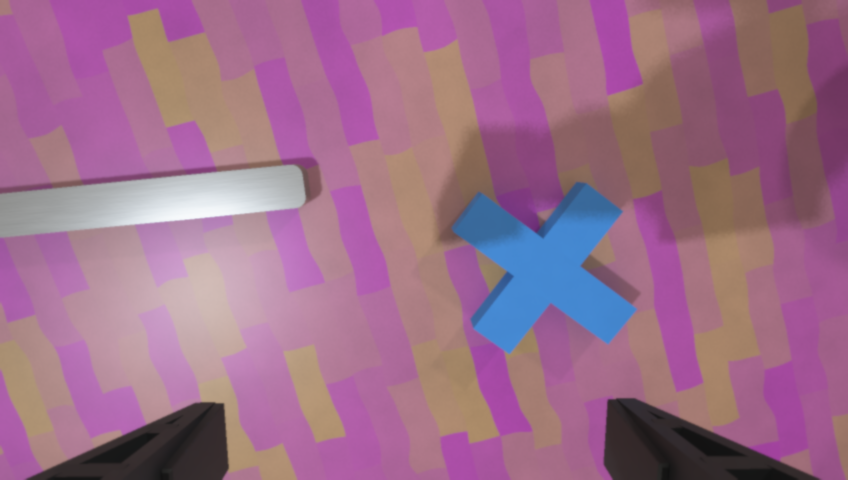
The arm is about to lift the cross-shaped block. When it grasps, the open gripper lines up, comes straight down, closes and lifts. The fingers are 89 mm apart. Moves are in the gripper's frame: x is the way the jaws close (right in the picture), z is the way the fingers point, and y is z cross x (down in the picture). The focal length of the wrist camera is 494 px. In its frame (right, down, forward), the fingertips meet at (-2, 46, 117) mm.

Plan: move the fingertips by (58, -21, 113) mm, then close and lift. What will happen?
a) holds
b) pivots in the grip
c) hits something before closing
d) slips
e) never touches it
a
